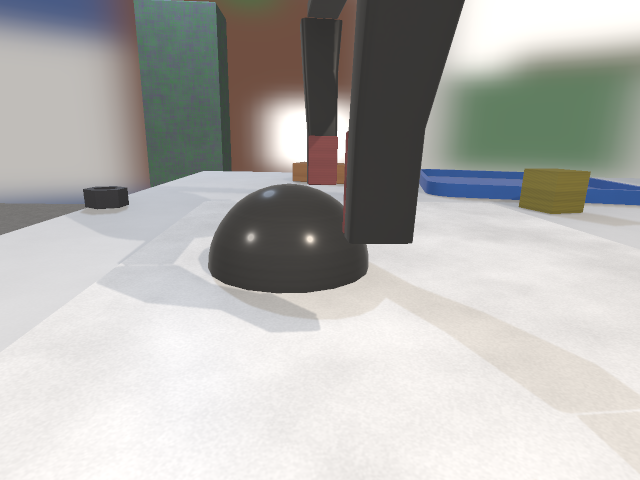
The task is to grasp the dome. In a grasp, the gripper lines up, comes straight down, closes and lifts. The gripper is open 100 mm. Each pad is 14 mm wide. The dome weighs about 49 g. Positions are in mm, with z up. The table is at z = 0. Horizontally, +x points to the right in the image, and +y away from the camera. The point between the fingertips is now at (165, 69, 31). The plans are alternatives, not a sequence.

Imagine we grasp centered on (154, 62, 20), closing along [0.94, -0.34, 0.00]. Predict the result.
It slips out as the fingers close.

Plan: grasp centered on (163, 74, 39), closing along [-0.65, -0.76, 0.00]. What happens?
The fingers miss it, and close on air.

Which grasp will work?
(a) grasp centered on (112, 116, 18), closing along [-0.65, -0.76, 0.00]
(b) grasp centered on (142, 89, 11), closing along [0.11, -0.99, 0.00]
(b)
